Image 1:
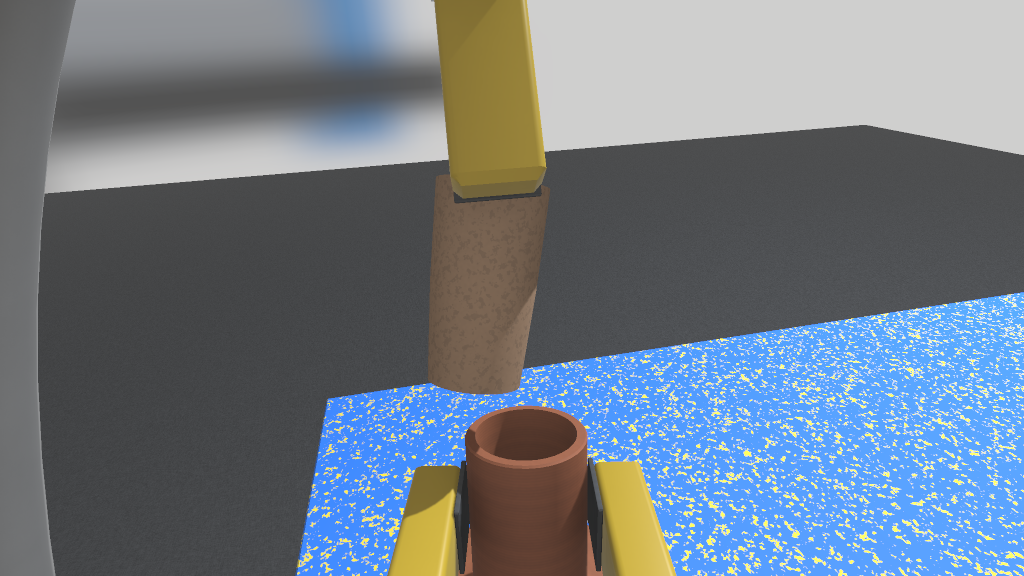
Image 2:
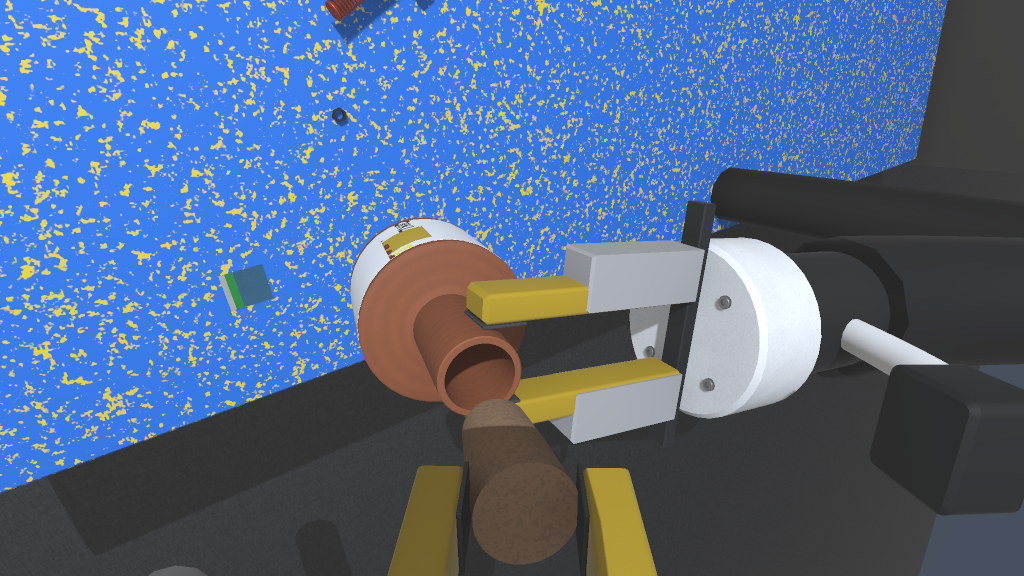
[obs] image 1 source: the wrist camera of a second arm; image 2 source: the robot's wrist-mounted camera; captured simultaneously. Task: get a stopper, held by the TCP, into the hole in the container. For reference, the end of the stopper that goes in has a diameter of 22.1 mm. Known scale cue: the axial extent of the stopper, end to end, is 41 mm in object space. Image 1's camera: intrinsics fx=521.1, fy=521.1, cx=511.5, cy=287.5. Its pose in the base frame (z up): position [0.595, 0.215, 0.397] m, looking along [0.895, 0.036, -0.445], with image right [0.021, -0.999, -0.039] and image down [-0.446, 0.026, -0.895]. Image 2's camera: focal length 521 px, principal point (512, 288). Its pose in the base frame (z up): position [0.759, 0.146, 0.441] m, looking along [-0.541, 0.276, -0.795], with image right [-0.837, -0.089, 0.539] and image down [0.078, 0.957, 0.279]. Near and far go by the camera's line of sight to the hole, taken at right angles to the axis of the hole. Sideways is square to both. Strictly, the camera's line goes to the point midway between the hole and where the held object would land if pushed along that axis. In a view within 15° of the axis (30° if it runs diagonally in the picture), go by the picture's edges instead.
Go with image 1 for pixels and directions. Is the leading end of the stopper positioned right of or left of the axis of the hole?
Left

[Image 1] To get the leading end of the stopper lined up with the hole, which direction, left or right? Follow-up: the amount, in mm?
Right, 10.7 mm

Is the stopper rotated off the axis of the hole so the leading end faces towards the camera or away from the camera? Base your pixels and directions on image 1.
Towards

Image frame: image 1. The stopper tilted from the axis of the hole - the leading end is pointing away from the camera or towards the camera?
Towards

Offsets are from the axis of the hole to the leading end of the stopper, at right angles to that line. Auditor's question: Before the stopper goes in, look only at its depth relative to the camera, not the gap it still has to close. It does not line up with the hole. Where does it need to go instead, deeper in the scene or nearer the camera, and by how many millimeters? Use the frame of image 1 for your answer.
Deeper in the scene, 0.8 mm

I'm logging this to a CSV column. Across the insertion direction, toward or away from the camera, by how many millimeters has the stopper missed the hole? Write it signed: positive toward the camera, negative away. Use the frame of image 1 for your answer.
0.8

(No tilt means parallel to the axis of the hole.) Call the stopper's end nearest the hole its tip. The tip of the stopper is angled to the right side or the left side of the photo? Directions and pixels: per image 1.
It is angled to the left side.

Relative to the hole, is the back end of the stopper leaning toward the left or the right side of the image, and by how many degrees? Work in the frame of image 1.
Toward the right side, 8 degrees
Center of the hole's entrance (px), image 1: (525, 432)
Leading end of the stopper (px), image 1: (474, 380)
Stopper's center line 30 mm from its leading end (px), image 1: (488, 238)
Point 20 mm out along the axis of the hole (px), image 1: (523, 345)
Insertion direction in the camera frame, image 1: [0.03, 0.97, 0.23]
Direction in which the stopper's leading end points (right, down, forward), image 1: [-0.10, 0.99, 0.08]
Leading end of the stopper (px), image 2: (495, 430)
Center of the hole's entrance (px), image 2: (480, 377)
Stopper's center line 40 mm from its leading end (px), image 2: (526, 510)
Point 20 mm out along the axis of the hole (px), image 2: (501, 410)
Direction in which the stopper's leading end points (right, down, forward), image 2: [-0.19, -0.16, 0.97]
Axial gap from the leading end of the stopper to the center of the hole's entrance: 13.0 mm
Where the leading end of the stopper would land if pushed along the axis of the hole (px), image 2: (482, 408)
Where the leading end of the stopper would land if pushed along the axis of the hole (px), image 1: (477, 436)
